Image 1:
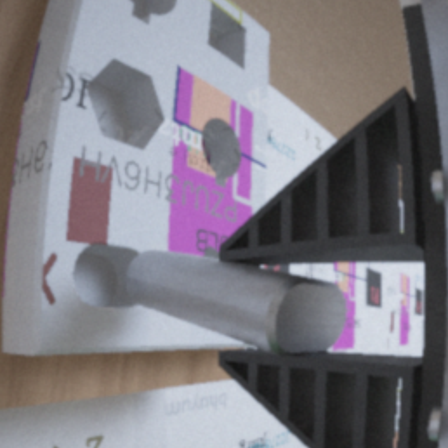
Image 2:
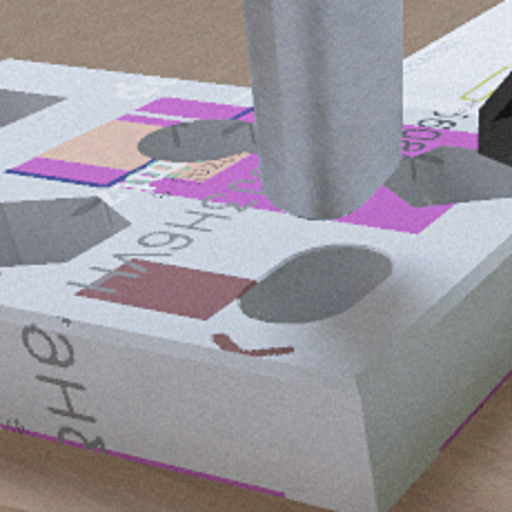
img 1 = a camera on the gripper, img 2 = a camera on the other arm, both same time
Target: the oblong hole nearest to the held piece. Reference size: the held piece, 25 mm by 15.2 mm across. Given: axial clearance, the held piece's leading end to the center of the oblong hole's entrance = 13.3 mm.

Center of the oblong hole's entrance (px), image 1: (114, 276)
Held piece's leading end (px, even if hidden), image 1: (163, 278)
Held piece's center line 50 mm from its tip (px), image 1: (310, 318)
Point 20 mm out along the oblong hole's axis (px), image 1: (163, 270)
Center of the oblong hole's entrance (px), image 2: (317, 281)
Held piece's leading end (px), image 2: (334, 175)
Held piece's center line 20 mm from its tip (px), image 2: (327, 38)
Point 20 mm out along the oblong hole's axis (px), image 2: (294, 142)
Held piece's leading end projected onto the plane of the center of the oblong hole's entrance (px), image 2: (347, 264)
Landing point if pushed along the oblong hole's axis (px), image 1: (132, 281)

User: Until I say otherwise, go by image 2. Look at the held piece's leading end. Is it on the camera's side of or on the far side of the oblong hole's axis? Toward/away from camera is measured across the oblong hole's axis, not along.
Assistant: Far side

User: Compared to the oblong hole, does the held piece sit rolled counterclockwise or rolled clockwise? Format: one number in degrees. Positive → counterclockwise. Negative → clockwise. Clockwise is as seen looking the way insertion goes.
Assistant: 1.7

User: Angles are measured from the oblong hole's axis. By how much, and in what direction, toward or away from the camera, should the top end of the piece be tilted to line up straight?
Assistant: 14.4° away from the camera

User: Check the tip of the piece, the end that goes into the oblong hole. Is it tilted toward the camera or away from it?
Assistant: Away from it

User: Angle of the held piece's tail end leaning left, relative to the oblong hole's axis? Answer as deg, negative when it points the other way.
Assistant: -5.0

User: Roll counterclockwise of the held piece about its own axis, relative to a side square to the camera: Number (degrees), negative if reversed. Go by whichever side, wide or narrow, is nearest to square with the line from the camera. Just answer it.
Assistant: -29.7

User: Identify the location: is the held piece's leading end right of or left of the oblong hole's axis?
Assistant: Right

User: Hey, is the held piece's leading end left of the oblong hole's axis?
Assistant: No

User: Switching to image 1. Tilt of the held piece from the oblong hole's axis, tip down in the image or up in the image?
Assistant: Up

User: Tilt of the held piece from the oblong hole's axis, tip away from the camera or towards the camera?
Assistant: Away

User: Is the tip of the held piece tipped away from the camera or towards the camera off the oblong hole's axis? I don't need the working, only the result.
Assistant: Away

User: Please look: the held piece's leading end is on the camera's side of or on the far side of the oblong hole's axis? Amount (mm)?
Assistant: Far side, 6.5 mm

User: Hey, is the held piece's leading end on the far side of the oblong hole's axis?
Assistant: Yes
